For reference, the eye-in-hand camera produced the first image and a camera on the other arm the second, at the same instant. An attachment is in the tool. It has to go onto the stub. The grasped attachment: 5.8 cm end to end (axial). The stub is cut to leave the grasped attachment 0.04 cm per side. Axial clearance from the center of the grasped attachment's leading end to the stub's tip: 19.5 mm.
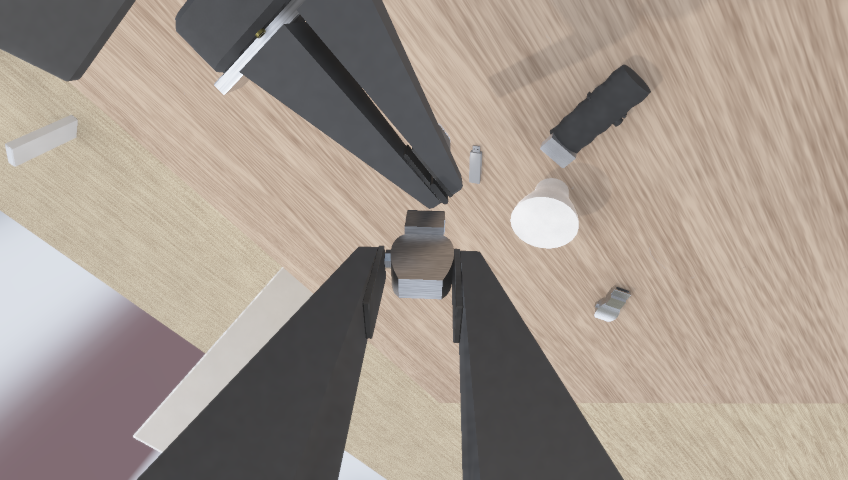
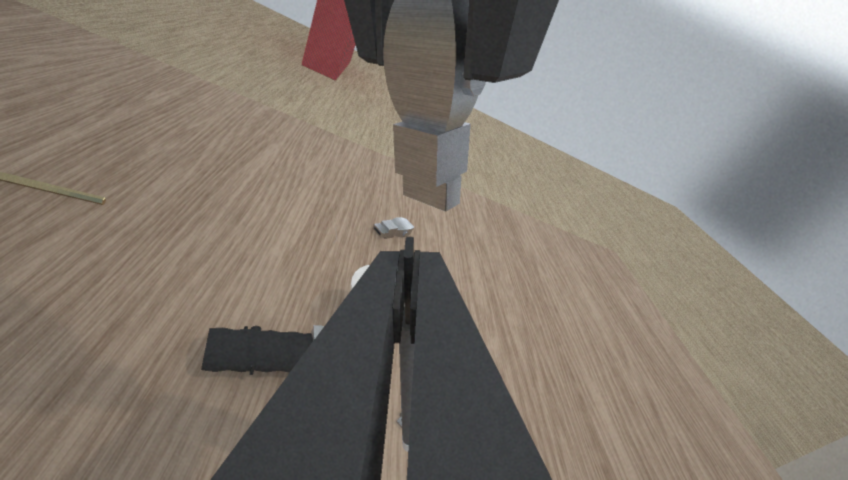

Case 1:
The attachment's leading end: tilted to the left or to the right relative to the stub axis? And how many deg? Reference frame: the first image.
0°
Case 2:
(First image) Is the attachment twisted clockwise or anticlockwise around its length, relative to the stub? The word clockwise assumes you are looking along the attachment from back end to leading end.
Anticlockwise
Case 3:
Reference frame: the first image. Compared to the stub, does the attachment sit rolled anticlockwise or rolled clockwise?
Anticlockwise
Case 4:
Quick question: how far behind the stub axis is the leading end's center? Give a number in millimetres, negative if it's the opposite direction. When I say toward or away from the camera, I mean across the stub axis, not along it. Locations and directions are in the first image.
4.3
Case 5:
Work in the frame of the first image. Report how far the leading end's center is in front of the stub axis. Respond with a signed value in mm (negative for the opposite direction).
-4.3
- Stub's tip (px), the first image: (439, 194)
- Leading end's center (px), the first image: (425, 217)
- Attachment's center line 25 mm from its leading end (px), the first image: (423, 243)
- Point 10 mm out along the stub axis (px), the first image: (439, 202)
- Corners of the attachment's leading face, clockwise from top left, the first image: (406, 209), (445, 210), (444, 225), (407, 223)
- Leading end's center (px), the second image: (430, 199)
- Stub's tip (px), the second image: (409, 246)
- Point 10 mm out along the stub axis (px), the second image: (408, 222)
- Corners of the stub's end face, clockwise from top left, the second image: (405, 236), (414, 236), (412, 257), (403, 257)
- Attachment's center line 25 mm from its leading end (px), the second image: (432, 123)
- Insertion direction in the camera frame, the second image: [-0.02, 0.83, 0.55]
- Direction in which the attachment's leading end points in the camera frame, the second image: [-0.01, 0.83, 0.55]
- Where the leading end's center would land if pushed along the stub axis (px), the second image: (429, 248)
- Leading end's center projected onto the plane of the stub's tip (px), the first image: (427, 201)
